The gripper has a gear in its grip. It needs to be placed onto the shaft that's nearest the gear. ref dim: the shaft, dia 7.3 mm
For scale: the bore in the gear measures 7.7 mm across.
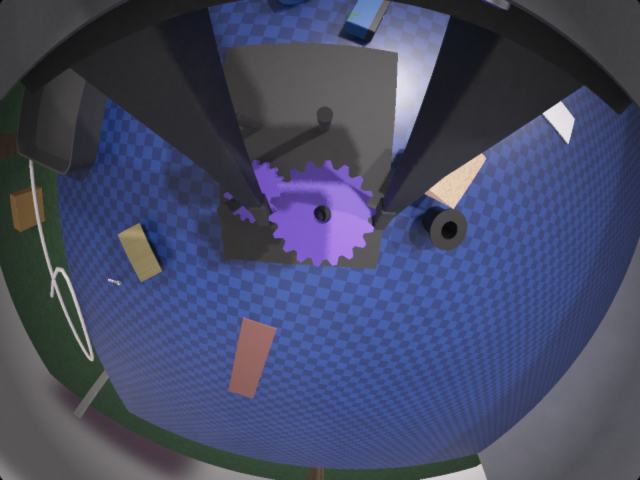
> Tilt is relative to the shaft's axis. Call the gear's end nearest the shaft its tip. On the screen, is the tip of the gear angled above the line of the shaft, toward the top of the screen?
No

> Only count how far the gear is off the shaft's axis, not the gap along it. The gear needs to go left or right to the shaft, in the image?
Left

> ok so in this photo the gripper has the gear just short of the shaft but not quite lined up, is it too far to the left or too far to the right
too far to the right

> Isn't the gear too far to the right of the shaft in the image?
Yes

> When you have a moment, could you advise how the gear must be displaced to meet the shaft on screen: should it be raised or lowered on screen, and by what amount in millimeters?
Lowered, 3.0 mm
